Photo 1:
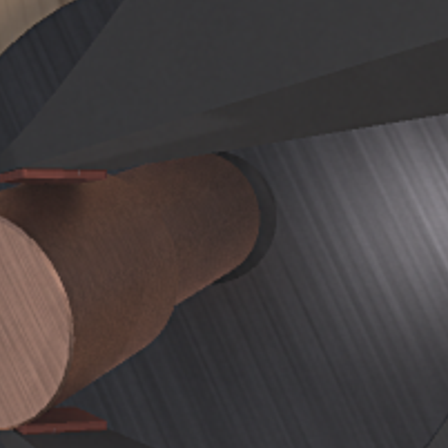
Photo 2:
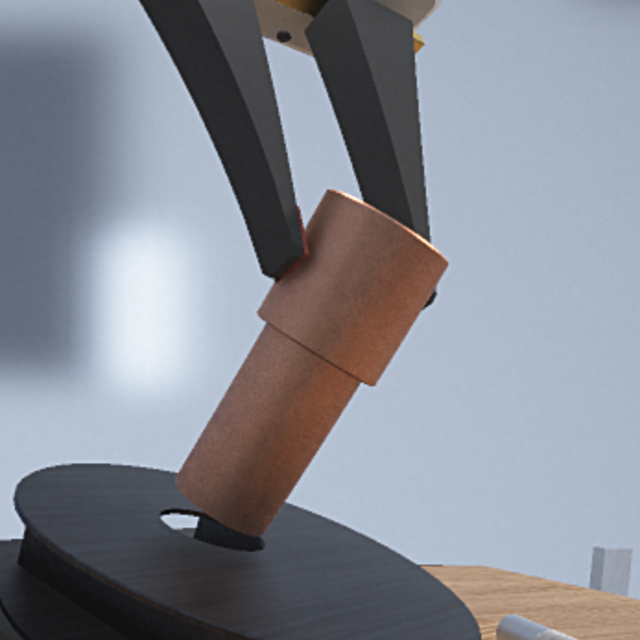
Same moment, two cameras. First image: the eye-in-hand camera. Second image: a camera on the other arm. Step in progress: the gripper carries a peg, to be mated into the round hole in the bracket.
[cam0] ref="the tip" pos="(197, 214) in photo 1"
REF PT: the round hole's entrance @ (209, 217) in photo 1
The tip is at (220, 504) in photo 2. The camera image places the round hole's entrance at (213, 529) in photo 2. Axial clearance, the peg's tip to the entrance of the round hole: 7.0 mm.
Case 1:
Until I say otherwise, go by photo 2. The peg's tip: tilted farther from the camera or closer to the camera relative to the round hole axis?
farther

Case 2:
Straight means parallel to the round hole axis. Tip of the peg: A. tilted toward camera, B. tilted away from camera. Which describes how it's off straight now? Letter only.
B

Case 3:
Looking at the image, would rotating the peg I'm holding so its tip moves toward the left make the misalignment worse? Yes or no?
Yes

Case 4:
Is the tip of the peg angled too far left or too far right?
Too far left

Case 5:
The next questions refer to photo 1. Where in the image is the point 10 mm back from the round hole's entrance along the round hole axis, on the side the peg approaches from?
(198, 217)

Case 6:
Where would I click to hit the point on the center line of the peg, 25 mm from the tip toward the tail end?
(143, 240)

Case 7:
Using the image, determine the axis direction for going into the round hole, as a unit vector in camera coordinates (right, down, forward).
[0.37, -0.02, 0.93]

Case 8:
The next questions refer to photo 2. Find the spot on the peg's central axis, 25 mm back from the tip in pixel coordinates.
(272, 420)

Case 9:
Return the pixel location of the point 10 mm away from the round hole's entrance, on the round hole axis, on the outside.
(224, 492)

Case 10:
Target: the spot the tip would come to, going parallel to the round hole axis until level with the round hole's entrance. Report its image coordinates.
(212, 530)

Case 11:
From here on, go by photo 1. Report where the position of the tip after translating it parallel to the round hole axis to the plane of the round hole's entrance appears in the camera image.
(204, 214)

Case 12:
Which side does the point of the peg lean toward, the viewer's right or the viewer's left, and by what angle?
The viewer's right, 11°

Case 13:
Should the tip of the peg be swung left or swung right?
It should be swung left.
